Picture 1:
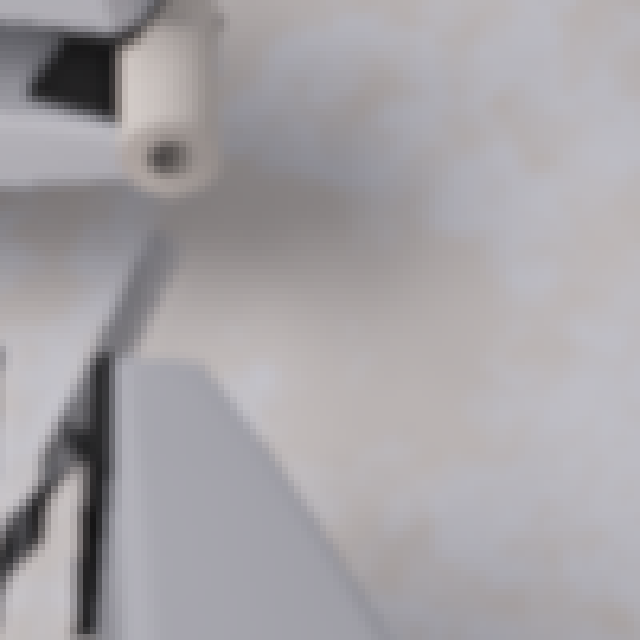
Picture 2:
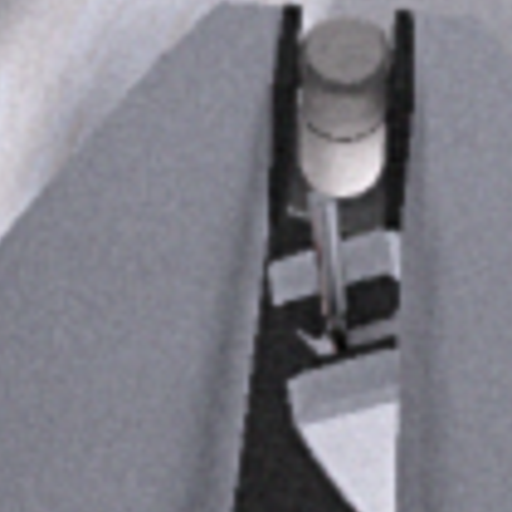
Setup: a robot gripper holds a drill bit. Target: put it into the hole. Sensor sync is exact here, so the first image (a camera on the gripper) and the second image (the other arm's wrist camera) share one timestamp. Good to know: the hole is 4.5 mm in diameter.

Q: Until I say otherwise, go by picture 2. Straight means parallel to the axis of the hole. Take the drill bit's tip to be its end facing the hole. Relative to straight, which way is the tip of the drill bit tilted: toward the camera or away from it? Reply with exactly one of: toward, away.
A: away
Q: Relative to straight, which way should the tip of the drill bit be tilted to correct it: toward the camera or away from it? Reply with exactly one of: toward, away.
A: toward
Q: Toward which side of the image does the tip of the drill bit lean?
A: Left
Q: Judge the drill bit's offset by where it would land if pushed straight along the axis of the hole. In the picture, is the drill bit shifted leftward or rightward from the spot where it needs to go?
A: It's shifted leftward.
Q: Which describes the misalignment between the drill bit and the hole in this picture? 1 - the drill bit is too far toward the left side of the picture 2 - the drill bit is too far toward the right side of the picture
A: 1
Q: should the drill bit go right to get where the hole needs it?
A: yes
